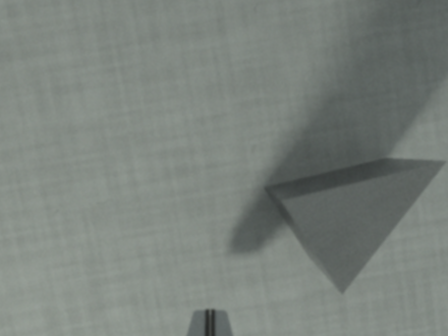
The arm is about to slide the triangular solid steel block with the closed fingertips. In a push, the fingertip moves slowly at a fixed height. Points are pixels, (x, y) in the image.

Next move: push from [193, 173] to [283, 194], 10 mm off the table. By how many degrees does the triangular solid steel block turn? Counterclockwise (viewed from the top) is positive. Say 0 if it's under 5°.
0

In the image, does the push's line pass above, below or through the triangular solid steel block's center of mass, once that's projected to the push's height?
Through it

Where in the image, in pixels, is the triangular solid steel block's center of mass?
[335, 209]

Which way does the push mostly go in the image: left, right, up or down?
right
